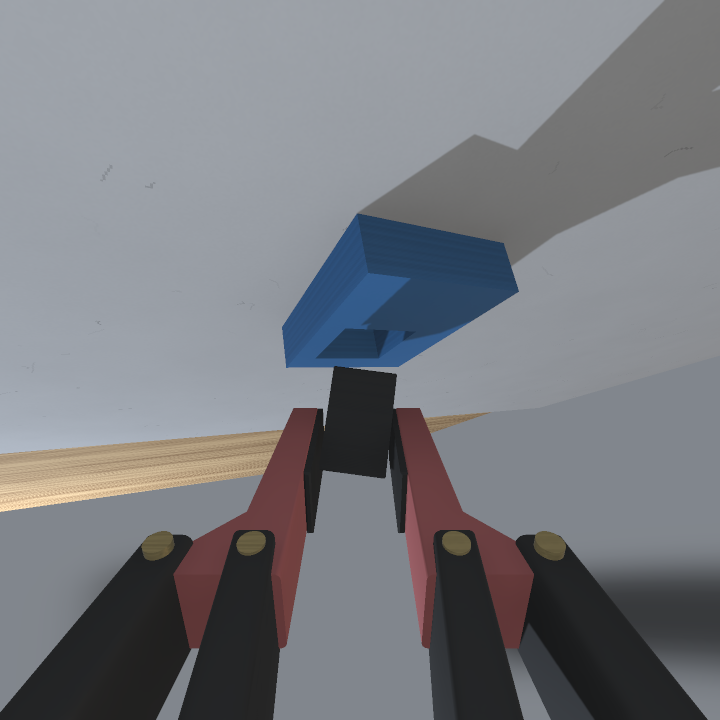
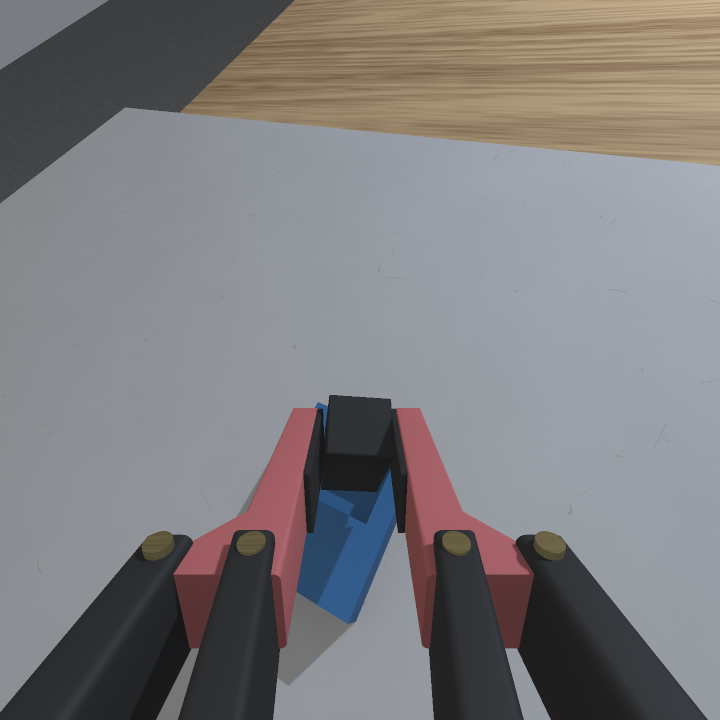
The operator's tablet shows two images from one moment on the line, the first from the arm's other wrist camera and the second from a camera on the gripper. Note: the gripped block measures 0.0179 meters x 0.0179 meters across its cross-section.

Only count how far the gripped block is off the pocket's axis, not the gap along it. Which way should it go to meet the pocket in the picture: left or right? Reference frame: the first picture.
Right

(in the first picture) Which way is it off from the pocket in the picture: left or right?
Left

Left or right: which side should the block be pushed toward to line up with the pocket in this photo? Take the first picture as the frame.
right

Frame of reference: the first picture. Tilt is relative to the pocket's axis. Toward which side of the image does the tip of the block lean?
Right

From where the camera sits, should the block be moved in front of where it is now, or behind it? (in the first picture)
in front

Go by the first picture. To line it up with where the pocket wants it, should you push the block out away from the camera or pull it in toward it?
Pull in

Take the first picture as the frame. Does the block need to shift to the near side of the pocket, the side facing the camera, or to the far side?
near

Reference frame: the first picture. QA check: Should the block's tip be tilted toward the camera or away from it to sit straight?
The tip should be tilted 4° away from the camera.

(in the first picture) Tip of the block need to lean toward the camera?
No
